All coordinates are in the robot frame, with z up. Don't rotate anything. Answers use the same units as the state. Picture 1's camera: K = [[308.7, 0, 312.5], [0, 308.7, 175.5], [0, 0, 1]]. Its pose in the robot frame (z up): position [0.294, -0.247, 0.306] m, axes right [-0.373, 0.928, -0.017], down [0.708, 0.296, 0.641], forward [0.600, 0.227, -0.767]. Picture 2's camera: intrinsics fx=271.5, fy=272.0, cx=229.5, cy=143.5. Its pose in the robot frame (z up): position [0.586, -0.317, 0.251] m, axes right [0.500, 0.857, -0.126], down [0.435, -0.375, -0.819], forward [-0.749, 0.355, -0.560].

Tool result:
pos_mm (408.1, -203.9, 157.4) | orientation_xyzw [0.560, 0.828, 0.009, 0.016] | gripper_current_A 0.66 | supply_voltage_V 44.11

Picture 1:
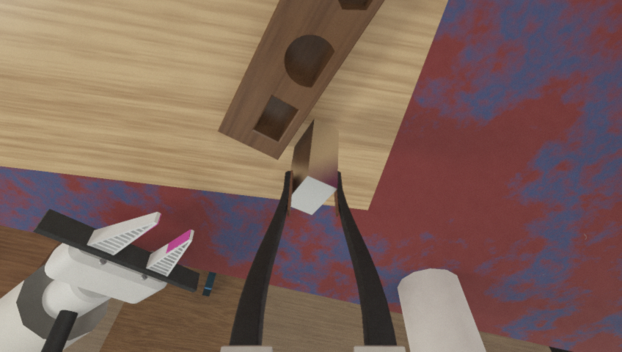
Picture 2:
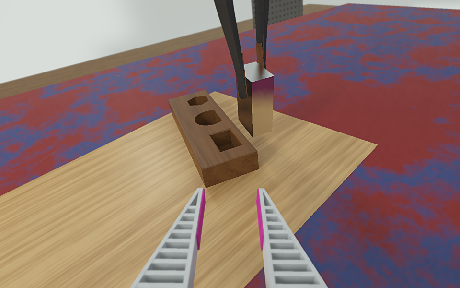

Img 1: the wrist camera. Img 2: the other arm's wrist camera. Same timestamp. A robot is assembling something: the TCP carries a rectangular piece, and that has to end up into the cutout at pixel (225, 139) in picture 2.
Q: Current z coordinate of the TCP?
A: 157.4
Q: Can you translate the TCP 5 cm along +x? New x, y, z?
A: (458.1, -203.9, 157.4)
